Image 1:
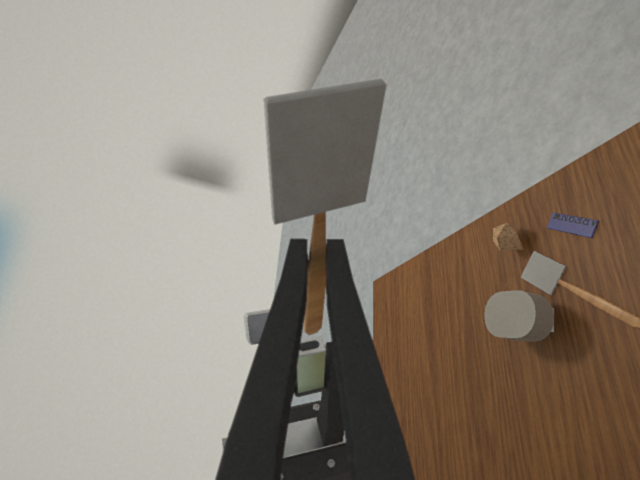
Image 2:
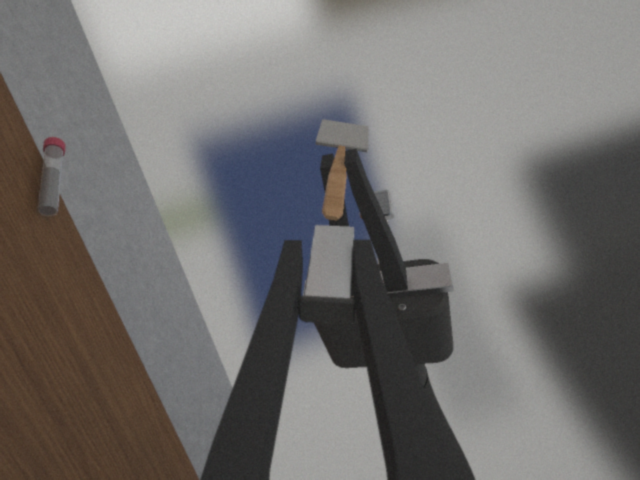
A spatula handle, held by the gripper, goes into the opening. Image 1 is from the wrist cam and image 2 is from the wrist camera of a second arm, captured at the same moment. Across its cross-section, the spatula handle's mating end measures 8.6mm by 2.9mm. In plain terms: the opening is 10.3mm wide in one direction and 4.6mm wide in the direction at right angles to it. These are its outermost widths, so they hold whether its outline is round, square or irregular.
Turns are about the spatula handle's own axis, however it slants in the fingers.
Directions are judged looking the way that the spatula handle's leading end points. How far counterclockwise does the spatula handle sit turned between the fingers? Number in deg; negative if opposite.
21.8
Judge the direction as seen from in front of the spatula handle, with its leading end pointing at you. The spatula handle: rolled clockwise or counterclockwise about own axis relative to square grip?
clockwise
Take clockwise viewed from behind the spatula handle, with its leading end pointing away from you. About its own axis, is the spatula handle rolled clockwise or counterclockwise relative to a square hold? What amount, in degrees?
21.8° counterclockwise
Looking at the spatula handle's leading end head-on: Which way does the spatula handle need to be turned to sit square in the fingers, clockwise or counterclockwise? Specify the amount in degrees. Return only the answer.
21.8° counterclockwise
